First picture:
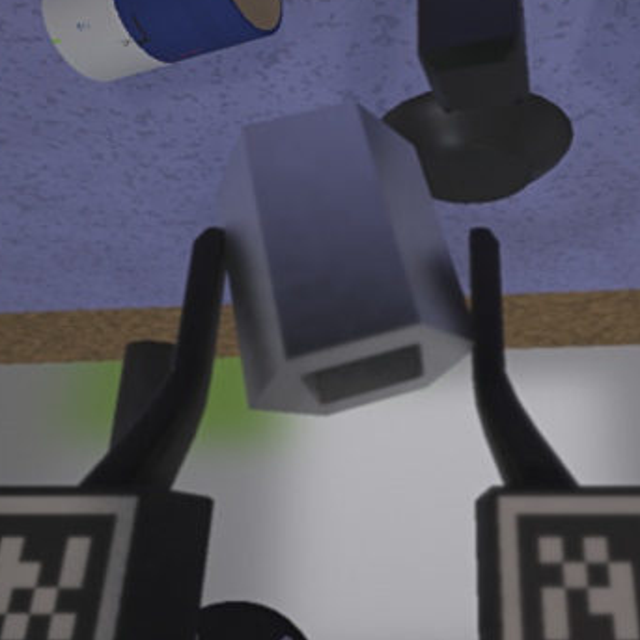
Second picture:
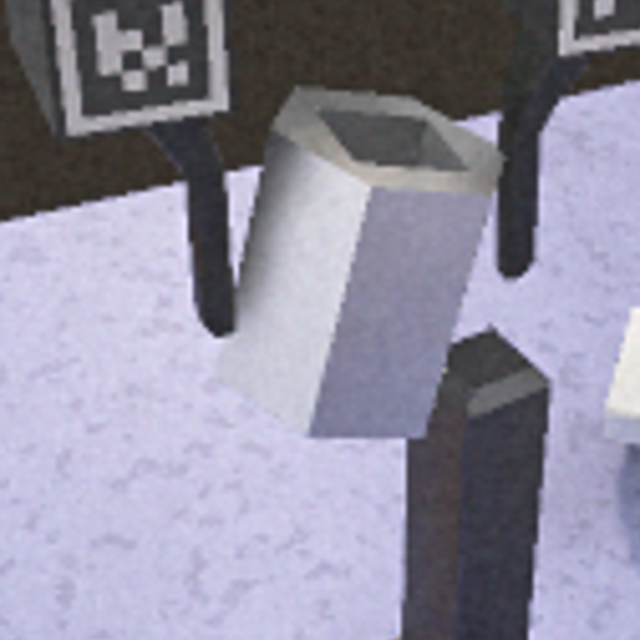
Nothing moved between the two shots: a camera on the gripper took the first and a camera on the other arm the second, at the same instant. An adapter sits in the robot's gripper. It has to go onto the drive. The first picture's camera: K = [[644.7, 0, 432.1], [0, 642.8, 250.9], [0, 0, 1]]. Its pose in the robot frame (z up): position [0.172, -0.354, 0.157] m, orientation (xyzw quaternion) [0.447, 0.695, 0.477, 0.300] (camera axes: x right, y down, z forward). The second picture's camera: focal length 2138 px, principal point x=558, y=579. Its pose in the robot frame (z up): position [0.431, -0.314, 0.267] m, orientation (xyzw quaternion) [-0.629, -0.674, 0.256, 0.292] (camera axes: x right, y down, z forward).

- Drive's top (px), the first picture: x=476, y=87
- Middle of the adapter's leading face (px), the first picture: x=315, y=167
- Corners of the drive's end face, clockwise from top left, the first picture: x=426, y=69, x=513, y=55, x=522, y=105, x=445, y=116
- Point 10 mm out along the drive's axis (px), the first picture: x=479, y=156
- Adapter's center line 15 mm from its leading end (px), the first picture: x=339, y=264
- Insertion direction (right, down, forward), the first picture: [-0.01, -0.93, 0.36]
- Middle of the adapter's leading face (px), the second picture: x=329, y=383
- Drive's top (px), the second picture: x=481, y=359
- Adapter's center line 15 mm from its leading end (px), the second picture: x=360, y=264
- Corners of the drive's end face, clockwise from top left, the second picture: x=419, y=349, x=492, y=322, x=543, y=368, x=470, y=397
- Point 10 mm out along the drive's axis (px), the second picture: x=485, y=291
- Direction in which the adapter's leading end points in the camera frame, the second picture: [-0.27, 0.81, 0.52]
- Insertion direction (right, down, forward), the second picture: [-0.07, 0.71, 0.70]
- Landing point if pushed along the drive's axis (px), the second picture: x=329, y=433
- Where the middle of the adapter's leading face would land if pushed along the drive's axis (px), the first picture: x=318, y=121
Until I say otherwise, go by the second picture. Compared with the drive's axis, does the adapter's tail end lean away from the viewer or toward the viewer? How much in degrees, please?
Away, 11°
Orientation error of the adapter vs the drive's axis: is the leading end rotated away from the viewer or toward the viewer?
Toward
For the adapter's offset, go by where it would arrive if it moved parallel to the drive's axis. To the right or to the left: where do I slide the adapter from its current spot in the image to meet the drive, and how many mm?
To the right, 17.2 mm
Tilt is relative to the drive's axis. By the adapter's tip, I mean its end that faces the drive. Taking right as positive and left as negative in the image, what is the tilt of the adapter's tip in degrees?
-12°
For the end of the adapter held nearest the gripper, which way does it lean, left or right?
right
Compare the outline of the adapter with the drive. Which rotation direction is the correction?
Counterclockwise
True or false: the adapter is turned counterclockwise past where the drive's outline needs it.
False
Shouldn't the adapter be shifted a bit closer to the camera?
No
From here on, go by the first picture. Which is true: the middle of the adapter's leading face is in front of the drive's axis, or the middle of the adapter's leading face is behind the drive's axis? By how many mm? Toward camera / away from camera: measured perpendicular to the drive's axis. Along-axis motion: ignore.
Behind, 8.6 mm
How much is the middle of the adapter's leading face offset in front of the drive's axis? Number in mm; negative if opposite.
-8.6
